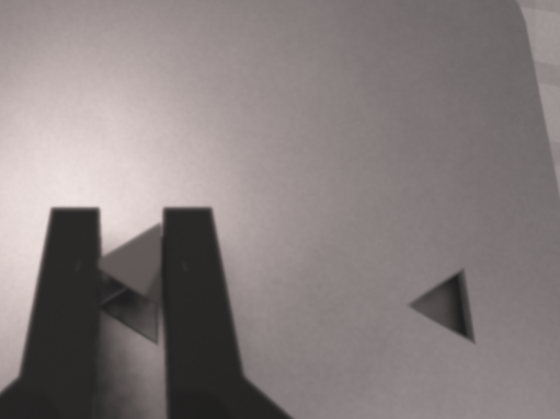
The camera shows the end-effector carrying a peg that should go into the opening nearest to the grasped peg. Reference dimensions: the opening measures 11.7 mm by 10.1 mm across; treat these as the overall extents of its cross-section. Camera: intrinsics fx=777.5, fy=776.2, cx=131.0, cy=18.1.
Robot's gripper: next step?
Swing the peg's rear end 2° right, pivoting on its leading end. Move the peg 1 mm left and 5 mm toward the bottom of the picture. Then push it straight in.

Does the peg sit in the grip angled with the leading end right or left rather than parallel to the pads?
Right
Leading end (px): [143, 274]
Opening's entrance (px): [136, 306]
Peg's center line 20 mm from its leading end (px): [140, 268]
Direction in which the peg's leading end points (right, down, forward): [0.04, 0.36, 0.93]
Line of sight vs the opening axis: 1°

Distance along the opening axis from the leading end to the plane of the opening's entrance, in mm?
Unclear from nearly end-on: roughly 0 to 9 mm. A side view would help.
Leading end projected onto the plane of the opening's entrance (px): [143, 275]
